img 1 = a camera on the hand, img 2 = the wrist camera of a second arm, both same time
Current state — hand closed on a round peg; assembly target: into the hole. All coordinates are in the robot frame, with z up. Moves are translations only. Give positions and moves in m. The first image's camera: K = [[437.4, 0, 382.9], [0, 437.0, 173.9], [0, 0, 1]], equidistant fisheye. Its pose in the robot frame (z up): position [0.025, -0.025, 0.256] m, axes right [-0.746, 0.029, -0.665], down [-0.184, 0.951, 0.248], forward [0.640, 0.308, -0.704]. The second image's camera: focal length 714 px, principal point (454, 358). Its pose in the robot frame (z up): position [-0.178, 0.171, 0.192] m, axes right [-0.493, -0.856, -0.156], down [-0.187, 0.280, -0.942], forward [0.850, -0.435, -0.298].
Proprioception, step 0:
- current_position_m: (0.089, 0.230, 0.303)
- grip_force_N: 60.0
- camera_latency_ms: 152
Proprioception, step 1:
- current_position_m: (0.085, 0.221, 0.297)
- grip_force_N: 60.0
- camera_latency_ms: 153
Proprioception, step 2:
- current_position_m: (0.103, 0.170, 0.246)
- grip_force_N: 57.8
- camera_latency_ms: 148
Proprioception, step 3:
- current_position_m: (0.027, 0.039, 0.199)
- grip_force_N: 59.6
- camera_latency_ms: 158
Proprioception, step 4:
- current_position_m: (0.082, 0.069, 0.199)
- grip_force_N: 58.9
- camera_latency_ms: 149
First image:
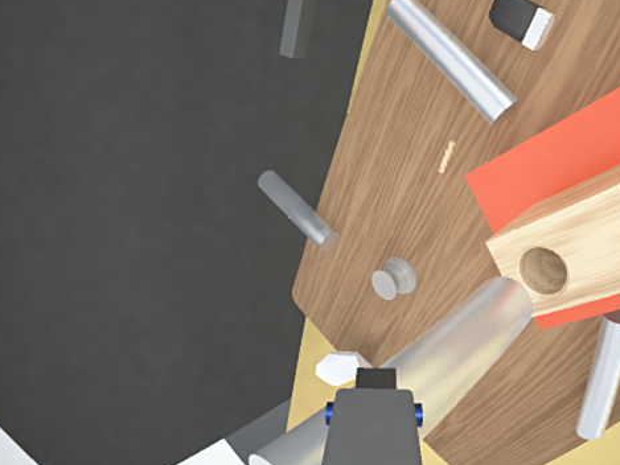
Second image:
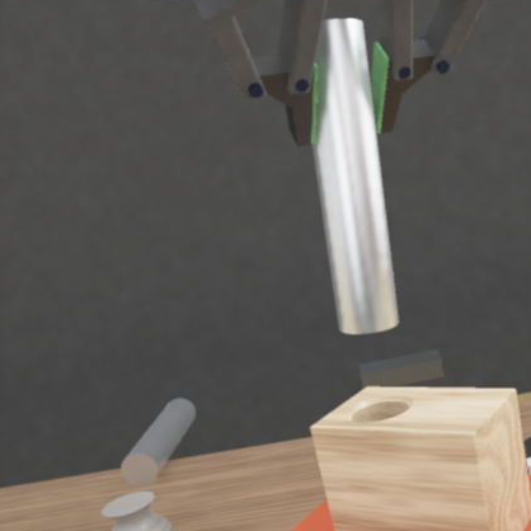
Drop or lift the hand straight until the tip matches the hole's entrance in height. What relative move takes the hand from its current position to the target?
(0.000, 0.000, -0.035)
